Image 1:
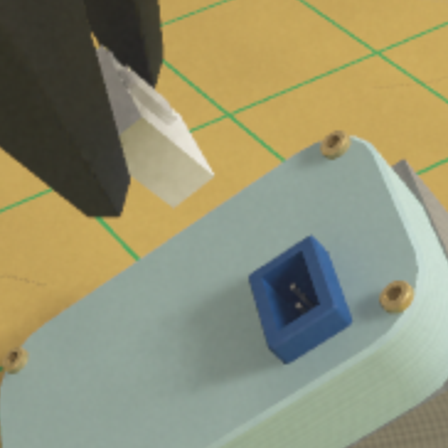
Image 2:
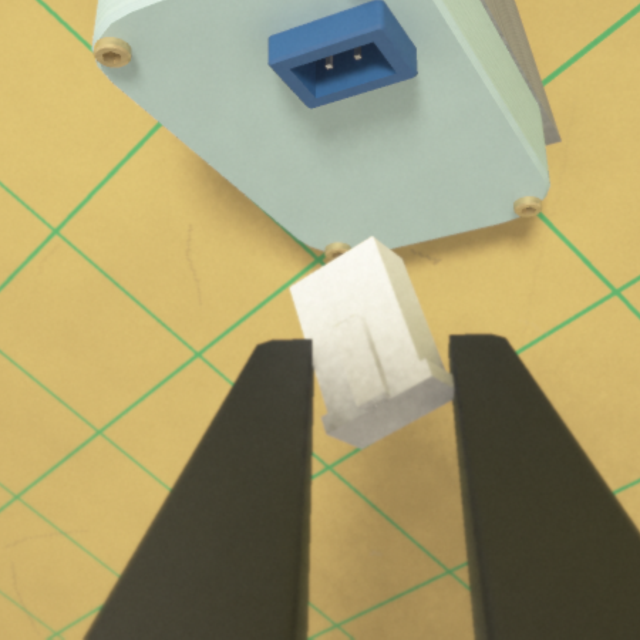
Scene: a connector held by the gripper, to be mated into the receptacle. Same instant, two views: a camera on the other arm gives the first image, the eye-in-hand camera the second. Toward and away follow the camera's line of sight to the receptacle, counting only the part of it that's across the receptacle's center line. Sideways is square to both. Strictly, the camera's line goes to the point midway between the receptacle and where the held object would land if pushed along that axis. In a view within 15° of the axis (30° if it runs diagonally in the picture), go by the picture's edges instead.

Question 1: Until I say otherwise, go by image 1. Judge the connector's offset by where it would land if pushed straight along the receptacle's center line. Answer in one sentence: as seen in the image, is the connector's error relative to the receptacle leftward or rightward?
Its error is rightward.
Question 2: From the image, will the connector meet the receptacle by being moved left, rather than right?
Yes
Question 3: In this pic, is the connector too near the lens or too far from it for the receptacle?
Too near
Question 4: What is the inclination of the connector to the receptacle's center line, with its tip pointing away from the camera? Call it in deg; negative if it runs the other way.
17
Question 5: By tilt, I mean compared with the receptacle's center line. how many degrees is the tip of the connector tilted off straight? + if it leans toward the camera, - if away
-17°
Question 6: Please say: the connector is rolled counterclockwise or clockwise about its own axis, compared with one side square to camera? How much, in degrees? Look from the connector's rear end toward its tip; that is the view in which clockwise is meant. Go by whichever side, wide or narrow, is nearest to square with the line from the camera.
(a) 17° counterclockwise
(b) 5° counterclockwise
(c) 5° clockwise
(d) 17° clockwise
d
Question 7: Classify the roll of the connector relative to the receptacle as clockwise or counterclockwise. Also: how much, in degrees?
Counterclockwise, 5°
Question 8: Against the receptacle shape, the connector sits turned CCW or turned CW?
CCW
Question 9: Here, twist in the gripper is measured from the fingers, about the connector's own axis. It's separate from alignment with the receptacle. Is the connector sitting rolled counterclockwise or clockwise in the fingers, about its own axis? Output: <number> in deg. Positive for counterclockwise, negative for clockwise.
30
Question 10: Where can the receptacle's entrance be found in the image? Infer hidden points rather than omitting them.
[289, 290]
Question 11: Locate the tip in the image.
[178, 162]
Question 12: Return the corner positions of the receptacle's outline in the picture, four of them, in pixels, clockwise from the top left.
[261, 276], [301, 250], [320, 304], [277, 331]
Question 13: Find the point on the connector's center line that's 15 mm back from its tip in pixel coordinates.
[114, 111]
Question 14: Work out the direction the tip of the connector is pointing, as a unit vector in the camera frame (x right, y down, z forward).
[0.49, 0.32, 0.81]
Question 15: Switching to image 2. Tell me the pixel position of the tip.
[345, 271]
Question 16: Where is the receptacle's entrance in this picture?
[343, 71]
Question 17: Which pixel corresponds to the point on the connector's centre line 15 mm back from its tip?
[385, 385]
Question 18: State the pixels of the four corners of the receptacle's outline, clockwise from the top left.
[289, 69], [373, 41], [396, 73], [315, 98]
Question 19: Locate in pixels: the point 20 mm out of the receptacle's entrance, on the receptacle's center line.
[345, 205]
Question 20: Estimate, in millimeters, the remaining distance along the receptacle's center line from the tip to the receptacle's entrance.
29.5 mm
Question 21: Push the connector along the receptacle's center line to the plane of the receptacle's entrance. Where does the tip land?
[342, 62]
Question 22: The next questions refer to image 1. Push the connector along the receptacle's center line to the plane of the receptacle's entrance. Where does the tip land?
[300, 286]
